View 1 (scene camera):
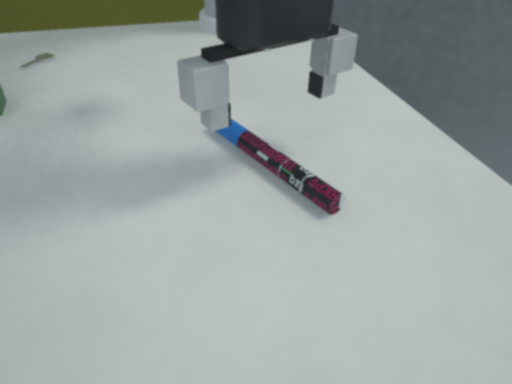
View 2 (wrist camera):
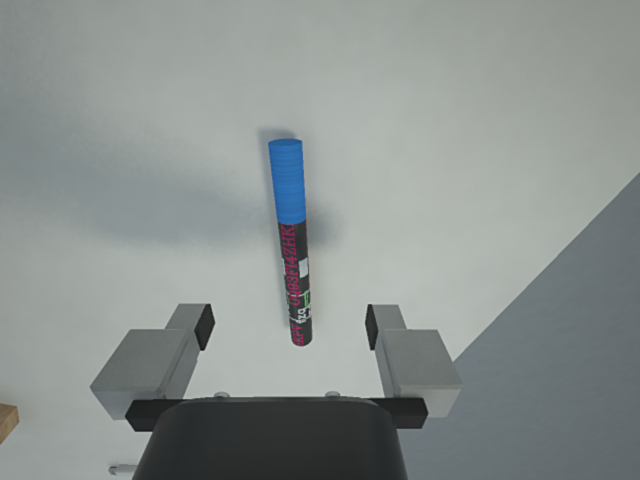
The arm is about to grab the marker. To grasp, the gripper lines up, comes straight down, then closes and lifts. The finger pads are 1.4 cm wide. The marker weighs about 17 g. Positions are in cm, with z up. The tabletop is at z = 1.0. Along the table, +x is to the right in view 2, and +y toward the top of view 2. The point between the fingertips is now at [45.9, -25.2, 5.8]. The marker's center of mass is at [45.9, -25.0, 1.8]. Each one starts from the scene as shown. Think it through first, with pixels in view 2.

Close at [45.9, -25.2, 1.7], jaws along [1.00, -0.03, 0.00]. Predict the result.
Open fingertips: [234, 262] and [355, 263]
Their height above the table: 0.7 cm
Way in: clear.
The fingers overlap it by 0.9 cm from their tips.
Width at the pads: 1.6 cm
Once gripped, the pads press on it head-on.
Weight: about 17 g
Center of mass: [295, 260], 0.2 cm horizontally from the middle of where it's gripped
The pads can hold that.
Answer: It's held firmly, and lifts cleanly.

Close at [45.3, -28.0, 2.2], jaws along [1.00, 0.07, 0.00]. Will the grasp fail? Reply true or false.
Open fingertips: [232, 305] and [345, 298]
Their height above the table: 1.2 cm
Way in: clear.
The fingers overlap it by 0.4 cm from their tips.
They meet a corner or a slope.
That's too steep for friction to hold.
Answer: true
